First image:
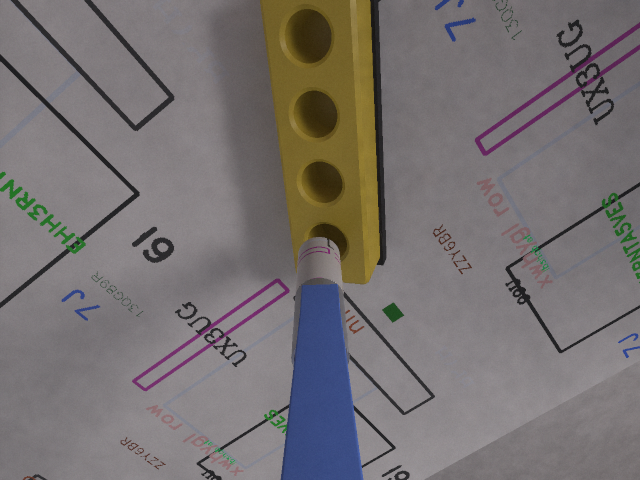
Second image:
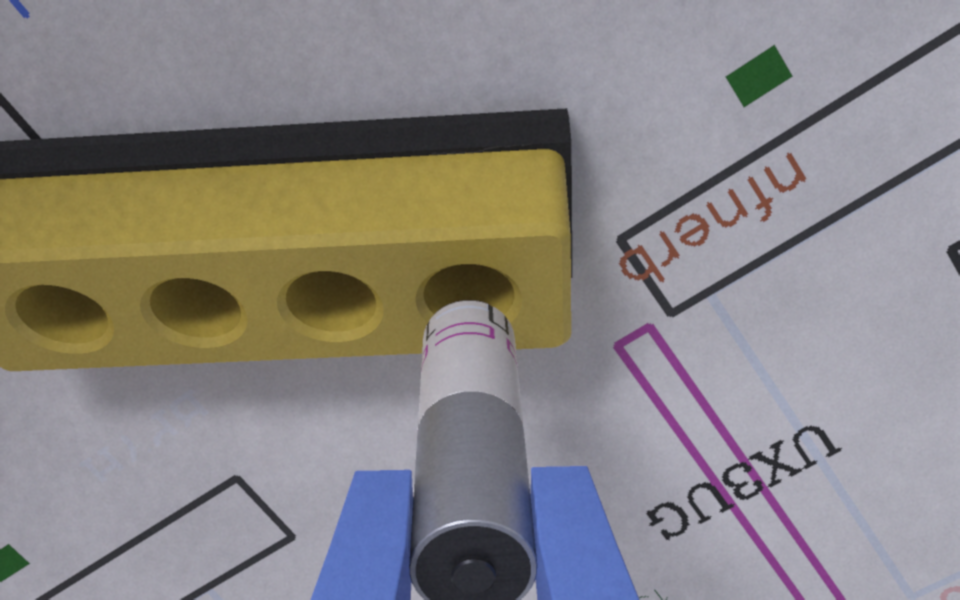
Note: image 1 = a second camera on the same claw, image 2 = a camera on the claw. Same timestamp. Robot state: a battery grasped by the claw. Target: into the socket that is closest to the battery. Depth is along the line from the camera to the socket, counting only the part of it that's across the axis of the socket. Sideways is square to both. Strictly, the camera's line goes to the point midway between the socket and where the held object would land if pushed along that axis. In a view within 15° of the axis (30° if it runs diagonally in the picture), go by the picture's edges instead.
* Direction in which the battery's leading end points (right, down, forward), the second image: [-0.02, -0.47, 0.88]
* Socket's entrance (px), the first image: (326, 243)
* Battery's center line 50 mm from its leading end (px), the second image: (472, 502)
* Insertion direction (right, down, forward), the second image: [0.00, -0.74, 0.68]
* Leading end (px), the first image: (318, 254)
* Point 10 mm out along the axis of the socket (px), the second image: (468, 338)
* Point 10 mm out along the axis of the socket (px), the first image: (319, 253)
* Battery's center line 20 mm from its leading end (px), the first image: (319, 279)

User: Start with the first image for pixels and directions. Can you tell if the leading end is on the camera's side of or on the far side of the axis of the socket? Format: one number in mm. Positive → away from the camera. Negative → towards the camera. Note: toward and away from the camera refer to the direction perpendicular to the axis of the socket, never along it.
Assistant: 0.1
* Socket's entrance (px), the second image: (468, 301)
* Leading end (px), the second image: (468, 340)
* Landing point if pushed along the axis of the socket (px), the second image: (469, 301)
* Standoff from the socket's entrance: 10.6 mm
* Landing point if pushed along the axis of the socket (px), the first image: (326, 244)

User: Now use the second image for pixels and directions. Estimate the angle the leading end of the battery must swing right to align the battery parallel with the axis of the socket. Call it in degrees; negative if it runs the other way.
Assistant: 1
